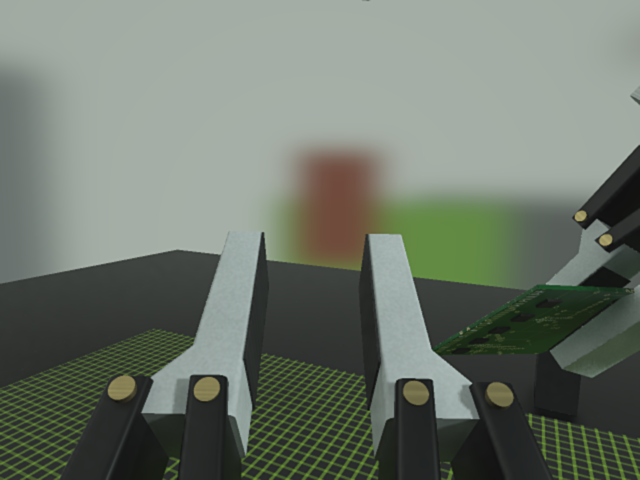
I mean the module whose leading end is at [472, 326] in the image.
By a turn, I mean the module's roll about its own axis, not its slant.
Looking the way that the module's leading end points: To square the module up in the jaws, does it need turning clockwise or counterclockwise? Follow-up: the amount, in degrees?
19 deg clockwise
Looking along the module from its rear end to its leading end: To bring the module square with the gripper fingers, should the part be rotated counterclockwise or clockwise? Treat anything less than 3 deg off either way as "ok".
Clockwise
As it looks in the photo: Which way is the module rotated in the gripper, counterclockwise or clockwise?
Clockwise
